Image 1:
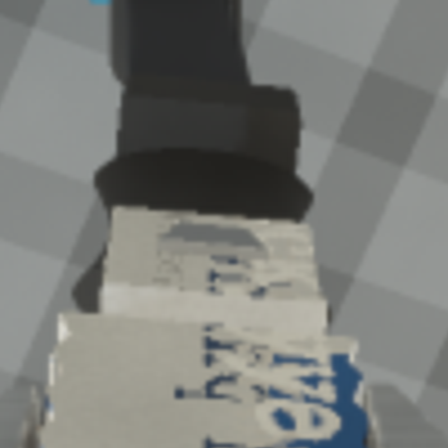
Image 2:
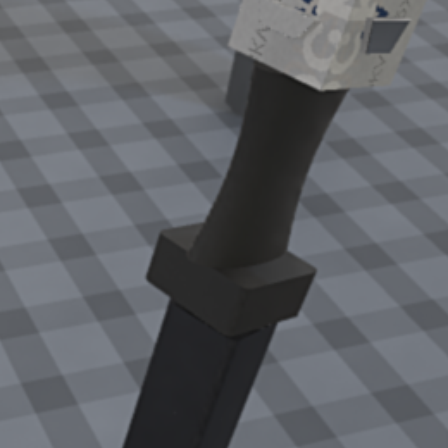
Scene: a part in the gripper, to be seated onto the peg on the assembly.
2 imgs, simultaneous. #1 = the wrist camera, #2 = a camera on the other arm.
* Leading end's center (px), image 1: (203, 162)
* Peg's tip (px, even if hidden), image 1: (192, 150)
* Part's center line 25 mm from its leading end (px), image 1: (202, 246)
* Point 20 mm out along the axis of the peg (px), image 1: (200, 213)
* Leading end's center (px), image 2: (221, 297)
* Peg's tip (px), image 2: (224, 308)
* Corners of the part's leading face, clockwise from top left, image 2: (141, 278), (215, 261), (300, 317), (227, 339)
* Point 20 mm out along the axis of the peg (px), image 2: (263, 200)
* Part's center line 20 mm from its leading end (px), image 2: (263, 185)
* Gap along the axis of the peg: 2.1 mm
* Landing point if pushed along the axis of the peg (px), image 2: (217, 308)
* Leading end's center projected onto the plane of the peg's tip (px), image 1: (202, 156)
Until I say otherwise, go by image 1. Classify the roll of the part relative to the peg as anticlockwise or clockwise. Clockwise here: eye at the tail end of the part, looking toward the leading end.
Clockwise
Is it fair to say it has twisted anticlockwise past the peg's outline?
No
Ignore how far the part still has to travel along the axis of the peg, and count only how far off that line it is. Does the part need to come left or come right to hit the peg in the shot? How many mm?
Left, 1.0 mm
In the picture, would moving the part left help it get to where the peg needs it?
Yes
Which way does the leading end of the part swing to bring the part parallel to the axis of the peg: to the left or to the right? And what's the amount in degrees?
2.8° left
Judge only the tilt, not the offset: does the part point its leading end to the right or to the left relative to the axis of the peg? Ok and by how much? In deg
2.8° right
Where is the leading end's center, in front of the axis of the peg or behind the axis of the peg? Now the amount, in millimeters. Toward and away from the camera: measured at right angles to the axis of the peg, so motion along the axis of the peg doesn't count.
0.9 mm behind
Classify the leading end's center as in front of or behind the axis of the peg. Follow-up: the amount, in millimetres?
0.9 mm behind
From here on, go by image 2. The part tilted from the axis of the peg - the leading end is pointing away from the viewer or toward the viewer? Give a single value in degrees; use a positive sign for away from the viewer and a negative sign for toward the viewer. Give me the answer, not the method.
-2.5
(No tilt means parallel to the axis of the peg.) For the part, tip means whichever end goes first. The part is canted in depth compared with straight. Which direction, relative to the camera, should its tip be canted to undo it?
Away from the camera
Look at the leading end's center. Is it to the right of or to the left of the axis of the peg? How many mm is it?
1.2 mm left
